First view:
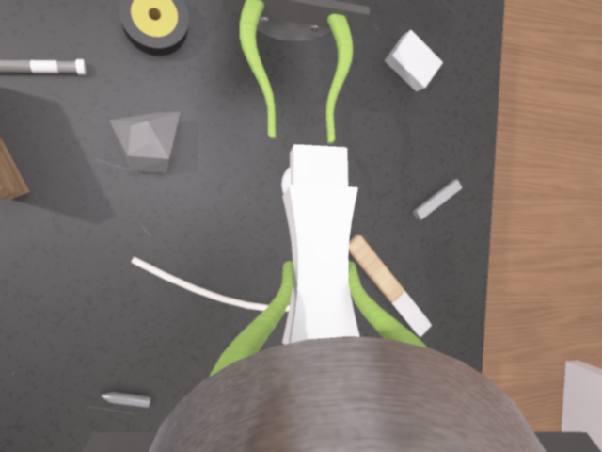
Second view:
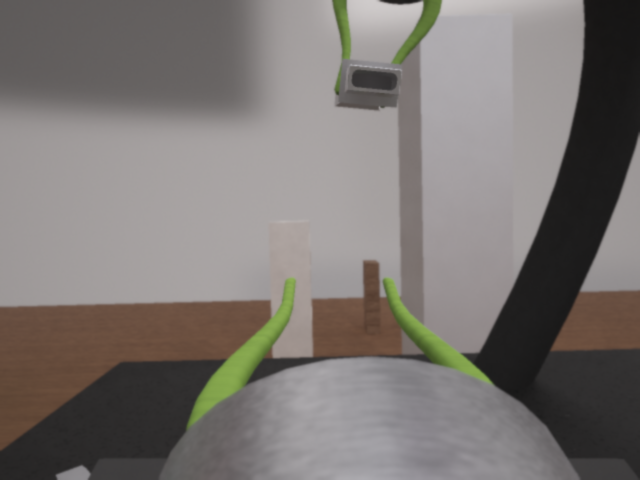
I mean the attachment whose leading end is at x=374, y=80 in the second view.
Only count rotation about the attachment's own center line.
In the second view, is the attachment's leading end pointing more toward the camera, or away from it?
Toward
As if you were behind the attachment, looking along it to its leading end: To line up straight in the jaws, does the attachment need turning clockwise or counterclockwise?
Counterclockwise
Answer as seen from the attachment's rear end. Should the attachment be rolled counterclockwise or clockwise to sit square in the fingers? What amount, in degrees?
10.3° counterclockwise
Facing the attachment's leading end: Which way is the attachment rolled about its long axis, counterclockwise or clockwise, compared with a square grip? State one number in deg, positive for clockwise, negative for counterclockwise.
-10.3
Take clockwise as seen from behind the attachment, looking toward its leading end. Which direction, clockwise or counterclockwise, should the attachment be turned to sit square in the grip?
Counterclockwise
